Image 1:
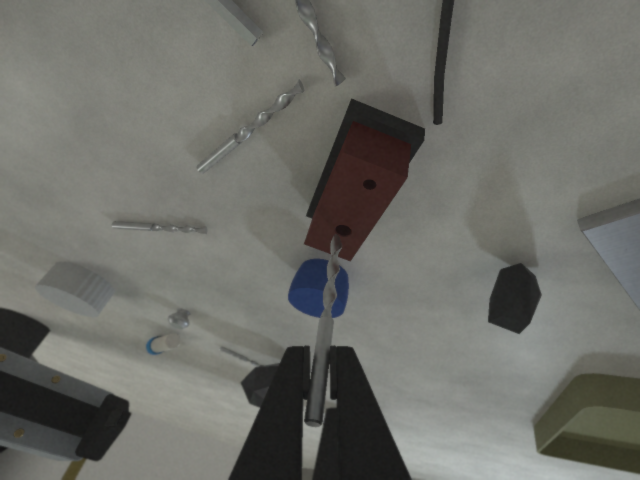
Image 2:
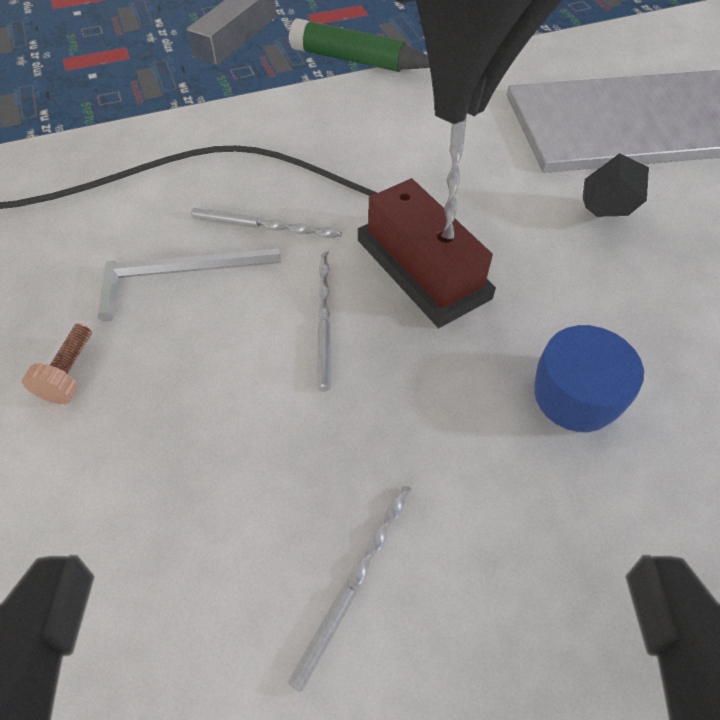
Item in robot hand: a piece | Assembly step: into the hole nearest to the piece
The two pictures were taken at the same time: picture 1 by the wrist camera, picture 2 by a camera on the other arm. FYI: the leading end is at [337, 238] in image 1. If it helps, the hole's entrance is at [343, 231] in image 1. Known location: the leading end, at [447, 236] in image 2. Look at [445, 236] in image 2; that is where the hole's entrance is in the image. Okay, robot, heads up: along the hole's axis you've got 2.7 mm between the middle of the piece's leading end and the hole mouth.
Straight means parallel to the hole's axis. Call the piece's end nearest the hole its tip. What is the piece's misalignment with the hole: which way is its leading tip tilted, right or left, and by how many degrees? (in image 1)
Left, 5.0 degrees

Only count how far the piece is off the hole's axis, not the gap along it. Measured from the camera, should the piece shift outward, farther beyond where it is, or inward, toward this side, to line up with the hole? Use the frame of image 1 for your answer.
Inward

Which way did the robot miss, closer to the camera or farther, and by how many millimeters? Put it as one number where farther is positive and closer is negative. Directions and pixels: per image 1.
+2.6 mm

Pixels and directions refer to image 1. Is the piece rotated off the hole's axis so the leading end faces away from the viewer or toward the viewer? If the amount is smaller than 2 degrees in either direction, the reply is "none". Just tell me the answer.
away

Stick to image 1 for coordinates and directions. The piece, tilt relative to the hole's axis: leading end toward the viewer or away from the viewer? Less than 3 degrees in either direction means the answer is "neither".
away

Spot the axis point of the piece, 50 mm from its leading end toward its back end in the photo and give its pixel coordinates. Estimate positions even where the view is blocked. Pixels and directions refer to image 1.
[324, 339]

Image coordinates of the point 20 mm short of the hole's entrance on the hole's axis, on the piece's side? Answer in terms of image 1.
[333, 267]

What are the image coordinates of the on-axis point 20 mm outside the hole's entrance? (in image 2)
[451, 200]

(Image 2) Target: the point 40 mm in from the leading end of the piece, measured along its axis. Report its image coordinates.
[456, 148]

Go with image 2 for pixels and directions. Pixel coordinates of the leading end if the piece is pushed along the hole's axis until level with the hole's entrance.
[447, 241]

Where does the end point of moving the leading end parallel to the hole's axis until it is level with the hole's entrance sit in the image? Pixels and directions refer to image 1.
[338, 233]
